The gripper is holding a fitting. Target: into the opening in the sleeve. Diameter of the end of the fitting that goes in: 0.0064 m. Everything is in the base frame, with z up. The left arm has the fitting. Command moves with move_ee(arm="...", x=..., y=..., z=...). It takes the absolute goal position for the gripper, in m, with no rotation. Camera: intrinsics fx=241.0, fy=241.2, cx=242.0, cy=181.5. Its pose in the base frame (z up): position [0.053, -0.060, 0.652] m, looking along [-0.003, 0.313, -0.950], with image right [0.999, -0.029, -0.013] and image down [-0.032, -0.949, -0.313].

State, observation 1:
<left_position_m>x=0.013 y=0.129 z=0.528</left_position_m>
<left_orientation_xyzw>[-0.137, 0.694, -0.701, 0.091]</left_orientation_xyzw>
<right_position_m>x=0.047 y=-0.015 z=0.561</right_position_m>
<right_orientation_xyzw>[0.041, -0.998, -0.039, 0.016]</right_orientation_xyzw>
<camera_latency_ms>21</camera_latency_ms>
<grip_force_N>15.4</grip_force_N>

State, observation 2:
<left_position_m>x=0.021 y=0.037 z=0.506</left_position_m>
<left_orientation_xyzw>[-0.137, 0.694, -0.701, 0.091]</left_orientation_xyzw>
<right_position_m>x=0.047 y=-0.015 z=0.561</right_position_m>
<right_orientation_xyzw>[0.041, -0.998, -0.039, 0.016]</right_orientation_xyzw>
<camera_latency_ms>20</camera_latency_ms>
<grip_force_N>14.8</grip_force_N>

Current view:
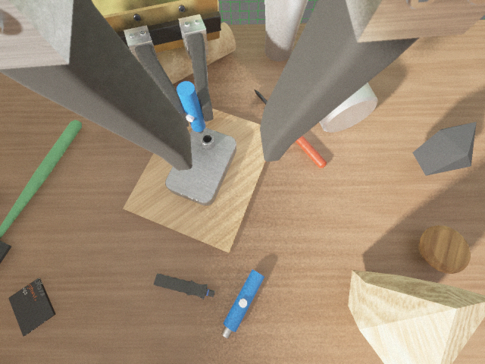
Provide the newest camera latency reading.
20 ms
